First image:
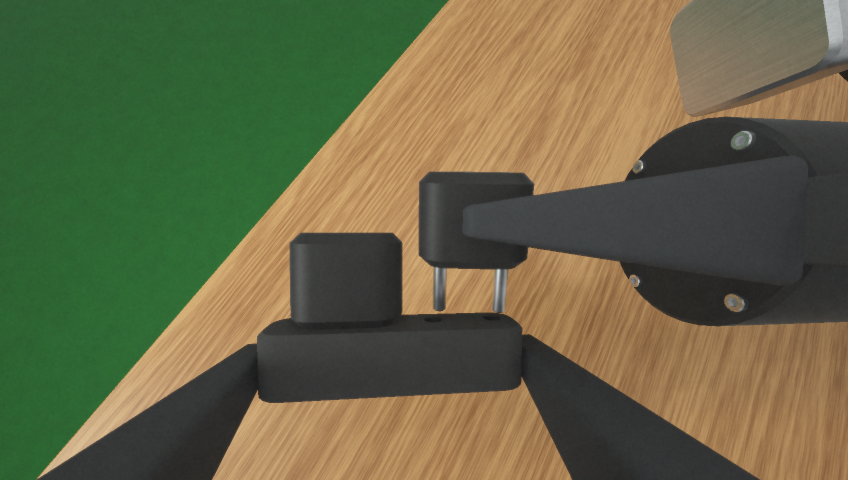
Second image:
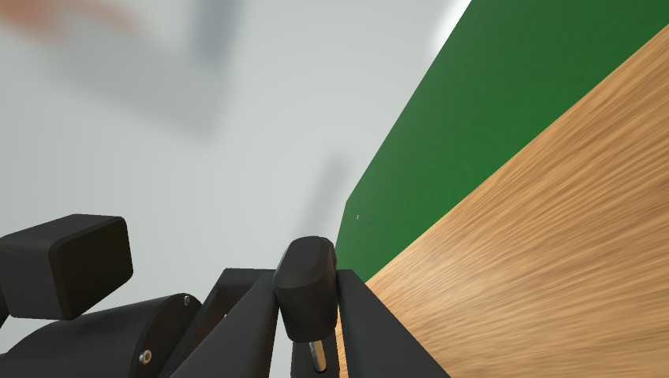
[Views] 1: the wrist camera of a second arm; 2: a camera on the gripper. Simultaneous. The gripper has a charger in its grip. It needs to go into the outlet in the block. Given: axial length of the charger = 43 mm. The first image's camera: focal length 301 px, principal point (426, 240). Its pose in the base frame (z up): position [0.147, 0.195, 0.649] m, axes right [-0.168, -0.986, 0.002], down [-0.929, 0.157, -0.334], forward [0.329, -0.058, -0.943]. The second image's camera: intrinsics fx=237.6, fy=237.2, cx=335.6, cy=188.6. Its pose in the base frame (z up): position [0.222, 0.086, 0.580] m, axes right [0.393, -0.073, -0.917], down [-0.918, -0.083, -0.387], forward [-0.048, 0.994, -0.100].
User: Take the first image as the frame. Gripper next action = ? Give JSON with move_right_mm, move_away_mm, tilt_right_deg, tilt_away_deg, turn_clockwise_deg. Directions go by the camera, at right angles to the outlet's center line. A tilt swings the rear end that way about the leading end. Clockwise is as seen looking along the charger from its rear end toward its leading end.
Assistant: {"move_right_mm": -1.8, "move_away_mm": -1.6, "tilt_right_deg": -2, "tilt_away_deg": 11, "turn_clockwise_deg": -8}
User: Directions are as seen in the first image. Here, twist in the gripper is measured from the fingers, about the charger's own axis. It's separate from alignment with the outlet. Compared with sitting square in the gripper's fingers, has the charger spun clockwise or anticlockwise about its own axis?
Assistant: Clockwise
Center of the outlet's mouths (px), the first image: (462, 318)
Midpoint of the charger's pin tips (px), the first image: (468, 309)
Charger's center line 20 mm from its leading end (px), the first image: (471, 249)
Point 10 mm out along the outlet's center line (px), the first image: (463, 287)
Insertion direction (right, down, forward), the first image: [0.00, 1.00, 0.04]
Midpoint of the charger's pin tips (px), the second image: (323, 344)
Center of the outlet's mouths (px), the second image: (319, 345)
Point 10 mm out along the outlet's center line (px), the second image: (320, 325)
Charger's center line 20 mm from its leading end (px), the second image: (314, 304)
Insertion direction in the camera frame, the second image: [-0.03, 0.97, 0.24]
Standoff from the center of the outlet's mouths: 2.5 mm
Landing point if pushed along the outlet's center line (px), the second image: (322, 349)
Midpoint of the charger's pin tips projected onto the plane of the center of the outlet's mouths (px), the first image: (468, 317)
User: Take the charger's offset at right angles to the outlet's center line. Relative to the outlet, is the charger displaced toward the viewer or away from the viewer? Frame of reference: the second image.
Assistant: Toward the viewer
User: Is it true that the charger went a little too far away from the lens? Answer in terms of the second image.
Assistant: No
